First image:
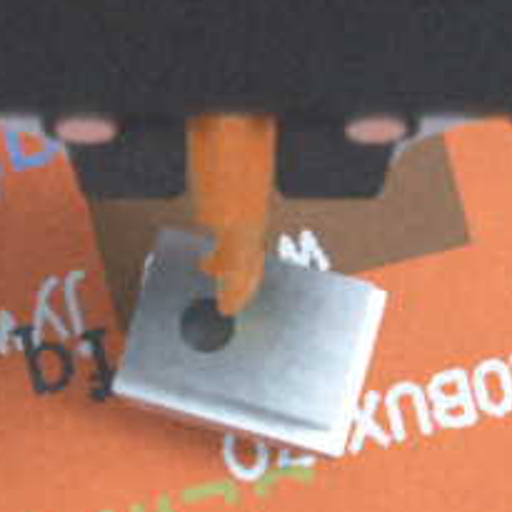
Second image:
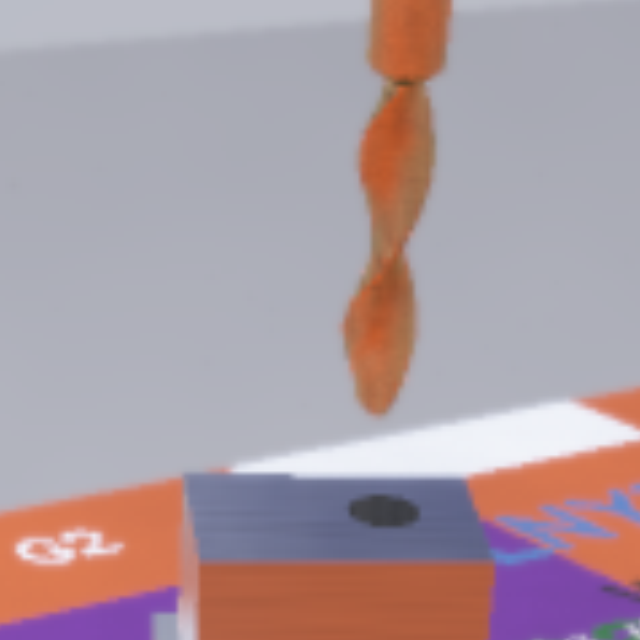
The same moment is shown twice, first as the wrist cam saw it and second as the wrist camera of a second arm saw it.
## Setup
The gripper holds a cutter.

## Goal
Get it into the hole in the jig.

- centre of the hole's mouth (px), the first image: x=207, y=325
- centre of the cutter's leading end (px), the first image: x=230, y=287
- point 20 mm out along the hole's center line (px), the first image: x=200, y=305
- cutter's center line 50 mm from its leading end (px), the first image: x=230, y=159
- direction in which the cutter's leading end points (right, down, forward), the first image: [0.00, 0.22, 0.98]
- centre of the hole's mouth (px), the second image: x=384, y=511
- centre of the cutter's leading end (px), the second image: x=372, y=397
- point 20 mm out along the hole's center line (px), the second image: x=396, y=352
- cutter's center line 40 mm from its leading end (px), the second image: x=405, y=64
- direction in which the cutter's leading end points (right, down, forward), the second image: [-0.11, 0.78, 0.62]
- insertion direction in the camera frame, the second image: [-0.09, 0.85, 0.53]
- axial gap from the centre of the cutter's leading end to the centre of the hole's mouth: 16.2 mm
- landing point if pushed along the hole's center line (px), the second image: x=363, y=527
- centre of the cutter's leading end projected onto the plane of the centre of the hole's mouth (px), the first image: x=233, y=305

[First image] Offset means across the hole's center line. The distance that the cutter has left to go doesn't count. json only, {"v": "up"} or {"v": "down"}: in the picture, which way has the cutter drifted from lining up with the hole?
{"v": "up"}

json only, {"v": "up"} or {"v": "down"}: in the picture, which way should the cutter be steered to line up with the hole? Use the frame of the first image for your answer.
{"v": "down"}

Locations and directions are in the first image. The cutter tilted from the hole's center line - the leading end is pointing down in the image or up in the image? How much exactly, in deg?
down, 6 deg

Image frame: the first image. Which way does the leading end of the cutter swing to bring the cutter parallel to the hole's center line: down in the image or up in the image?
up

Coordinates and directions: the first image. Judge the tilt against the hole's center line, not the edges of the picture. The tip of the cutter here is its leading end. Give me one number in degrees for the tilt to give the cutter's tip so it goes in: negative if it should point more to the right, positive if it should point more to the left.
-2°

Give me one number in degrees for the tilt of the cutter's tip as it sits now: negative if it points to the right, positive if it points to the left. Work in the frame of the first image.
+2°

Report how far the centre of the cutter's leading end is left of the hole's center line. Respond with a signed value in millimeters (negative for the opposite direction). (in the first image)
-4.0

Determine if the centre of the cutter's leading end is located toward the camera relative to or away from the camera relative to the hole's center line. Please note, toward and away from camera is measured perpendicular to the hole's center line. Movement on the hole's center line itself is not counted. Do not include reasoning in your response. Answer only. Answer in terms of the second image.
toward

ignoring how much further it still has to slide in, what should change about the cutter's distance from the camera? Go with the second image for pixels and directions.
make it farther
